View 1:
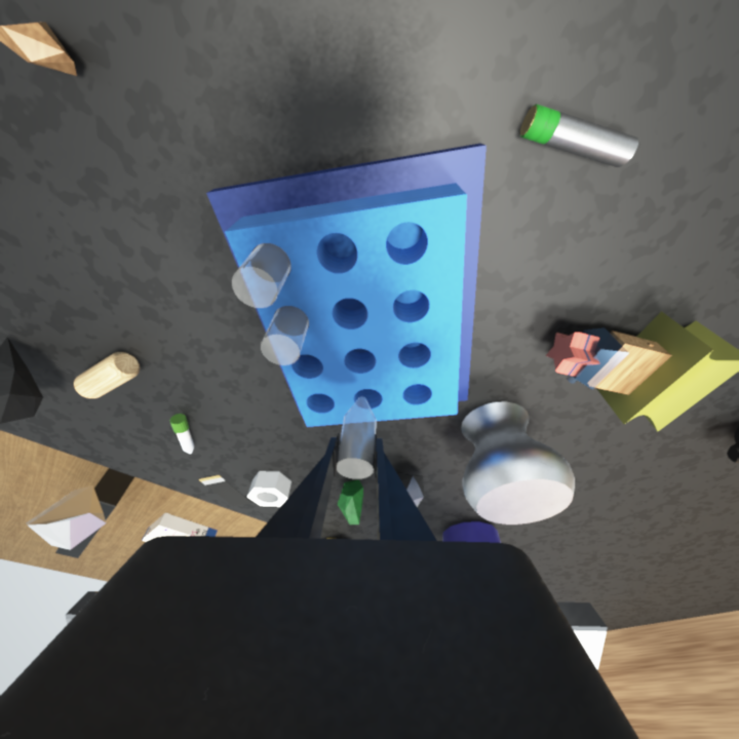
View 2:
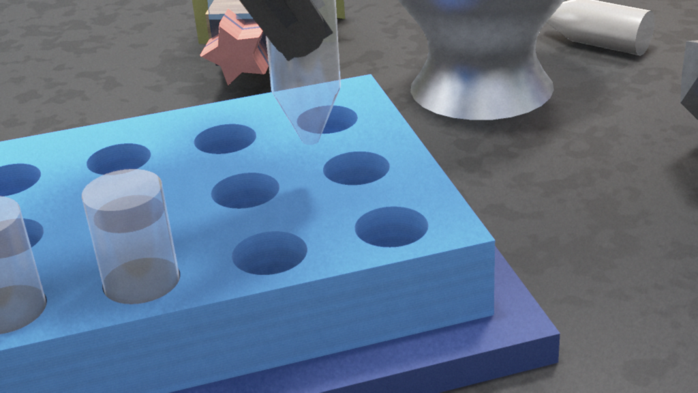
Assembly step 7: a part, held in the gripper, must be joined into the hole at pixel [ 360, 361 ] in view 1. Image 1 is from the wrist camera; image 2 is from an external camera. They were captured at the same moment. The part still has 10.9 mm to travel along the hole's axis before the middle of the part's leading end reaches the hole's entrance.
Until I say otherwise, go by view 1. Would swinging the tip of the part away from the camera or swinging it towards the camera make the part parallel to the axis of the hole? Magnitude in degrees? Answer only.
away, 1°
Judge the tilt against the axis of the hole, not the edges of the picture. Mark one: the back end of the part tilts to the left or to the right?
left
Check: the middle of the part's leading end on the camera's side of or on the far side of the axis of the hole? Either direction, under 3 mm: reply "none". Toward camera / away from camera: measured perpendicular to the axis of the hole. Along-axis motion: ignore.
far side
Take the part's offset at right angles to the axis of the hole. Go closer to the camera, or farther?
Closer.
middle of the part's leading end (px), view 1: (362, 399)
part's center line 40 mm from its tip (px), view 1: (355, 464)
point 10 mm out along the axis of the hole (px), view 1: (359, 373)
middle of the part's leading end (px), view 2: (310, 140)
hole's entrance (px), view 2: (245, 190)
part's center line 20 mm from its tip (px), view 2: (304, 67)
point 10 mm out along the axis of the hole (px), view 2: (240, 155)
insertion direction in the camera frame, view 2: [0.06, 0.85, 0.53]
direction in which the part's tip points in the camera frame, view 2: [0.05, 0.83, 0.56]
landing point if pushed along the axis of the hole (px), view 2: (314, 178)
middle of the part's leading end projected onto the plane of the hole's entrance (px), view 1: (362, 385)
